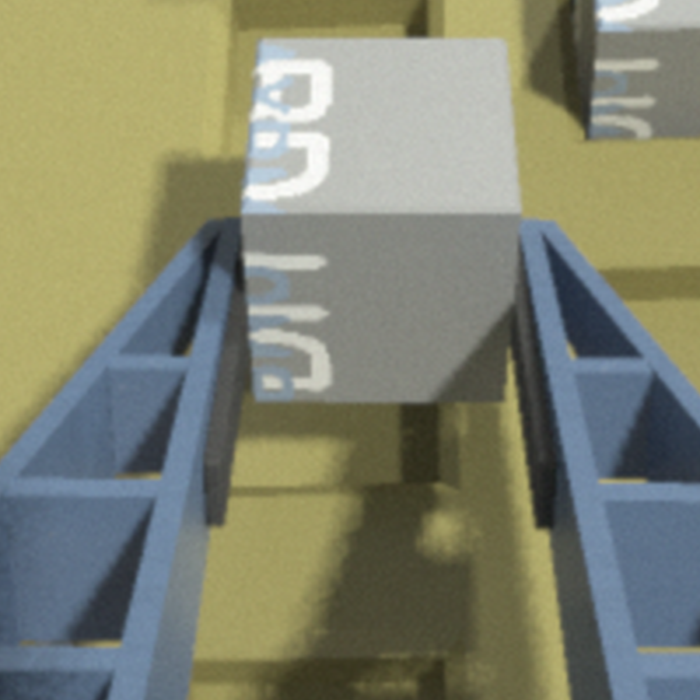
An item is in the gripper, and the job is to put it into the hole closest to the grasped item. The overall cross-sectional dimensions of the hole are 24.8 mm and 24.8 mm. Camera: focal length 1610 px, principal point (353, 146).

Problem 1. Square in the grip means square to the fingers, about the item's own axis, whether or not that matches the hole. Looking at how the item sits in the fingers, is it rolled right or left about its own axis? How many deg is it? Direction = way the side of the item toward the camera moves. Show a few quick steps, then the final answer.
Across its lower end, its midline runs from (267, 311) to (493, 312)
Square in the fingers, that would run from (267, 311) to (493, 312)
So it's rolled about 0°
Final answer: 0°
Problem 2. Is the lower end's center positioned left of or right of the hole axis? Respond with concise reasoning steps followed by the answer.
Lower end at (380, 312), hole at (318, 367)
Gap along the axis ≈ 10.6 mm
Pushed straight in, it lands at (386, 364)
Its miss has a component of 67.0 px right
Scale that way ≈ 9.55 px/mm
Offset = 67.0 / 9.55 = 7.0 mm
Final answer: Right
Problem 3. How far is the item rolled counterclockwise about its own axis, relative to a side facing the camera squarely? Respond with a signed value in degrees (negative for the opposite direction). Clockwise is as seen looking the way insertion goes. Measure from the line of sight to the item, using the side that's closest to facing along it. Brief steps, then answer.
Across its lower end, its midline runs from (267, 311) to (493, 312)
Square to the camera, that would run from (267, 311) to (493, 312)
So it's rolled about 0°
Final answer: 0
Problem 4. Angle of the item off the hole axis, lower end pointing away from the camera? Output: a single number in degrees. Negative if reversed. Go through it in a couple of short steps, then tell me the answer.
If it were straight, the item would be seen about 31° from end-on
It's seen about 42° from end-on
Its tail end leans 42 - 31 = 11° farther from the camera, so its lower end points closer to the camera
Final answer: -11
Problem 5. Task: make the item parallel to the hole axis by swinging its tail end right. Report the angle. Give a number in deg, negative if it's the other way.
-5
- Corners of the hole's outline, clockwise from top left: (208, 270), (434, 264), (439, 473), (193, 479)
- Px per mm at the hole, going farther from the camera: 8.4
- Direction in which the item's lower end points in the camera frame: [0.01, 0.74, 0.67]
